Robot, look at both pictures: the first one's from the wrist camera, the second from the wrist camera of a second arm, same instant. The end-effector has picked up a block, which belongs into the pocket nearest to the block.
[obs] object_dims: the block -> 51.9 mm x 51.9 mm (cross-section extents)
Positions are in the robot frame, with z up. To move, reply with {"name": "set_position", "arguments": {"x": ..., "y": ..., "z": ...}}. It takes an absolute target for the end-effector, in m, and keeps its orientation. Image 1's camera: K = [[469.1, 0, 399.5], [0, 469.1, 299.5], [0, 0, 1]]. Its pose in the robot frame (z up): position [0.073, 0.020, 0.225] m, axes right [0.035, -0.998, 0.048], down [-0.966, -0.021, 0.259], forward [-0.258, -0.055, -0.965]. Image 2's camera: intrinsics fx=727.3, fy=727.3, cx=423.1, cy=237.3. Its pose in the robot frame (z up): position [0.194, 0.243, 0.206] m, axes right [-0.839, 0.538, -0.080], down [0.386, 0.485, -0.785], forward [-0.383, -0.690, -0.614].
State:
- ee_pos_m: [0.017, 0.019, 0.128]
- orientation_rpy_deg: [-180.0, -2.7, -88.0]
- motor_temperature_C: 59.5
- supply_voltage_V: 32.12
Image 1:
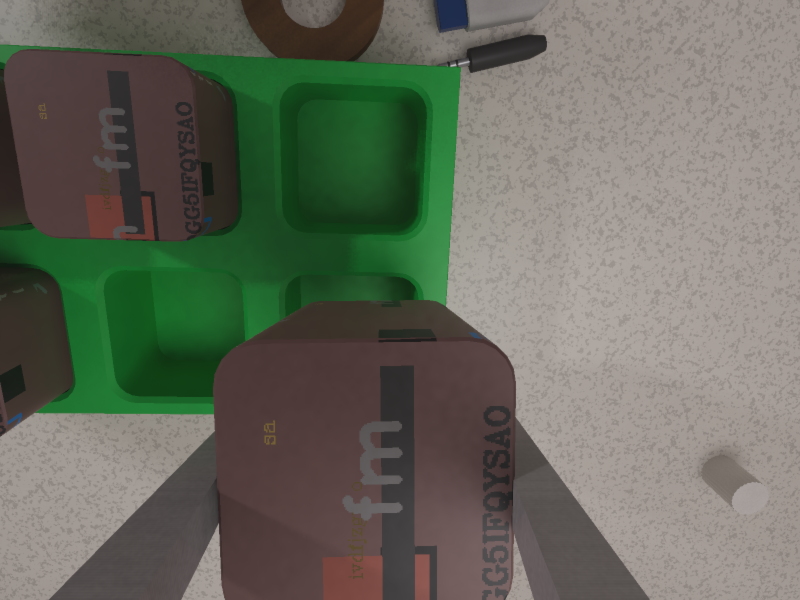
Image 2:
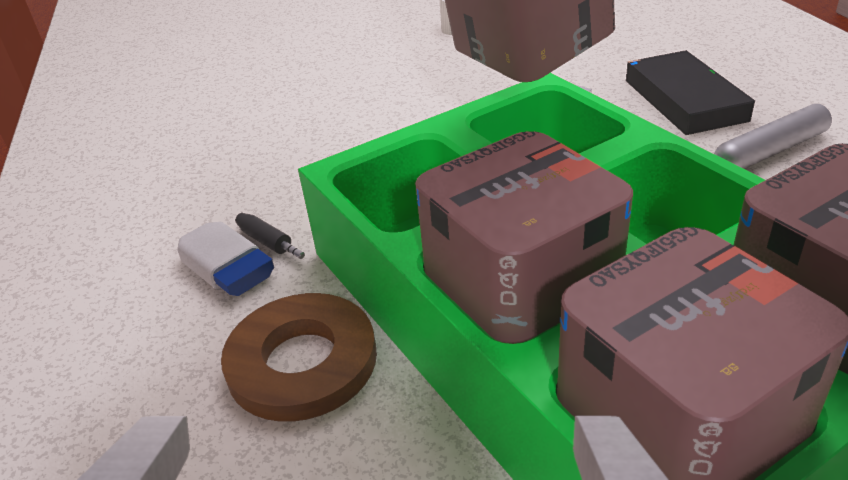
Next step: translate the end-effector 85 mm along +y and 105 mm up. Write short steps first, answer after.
Now at [0.017, 0.019, 0.128]
Move by [0.000, 0.085, 0.105]
x: 0.017 + 0.000 = 0.017
y: 0.019 + 0.085 = 0.104
z: 0.128 + 0.105 = 0.233
Answer: {"name": "set_position", "arguments": {"x": 0.017, "y": 0.104, "z": 0.233}}
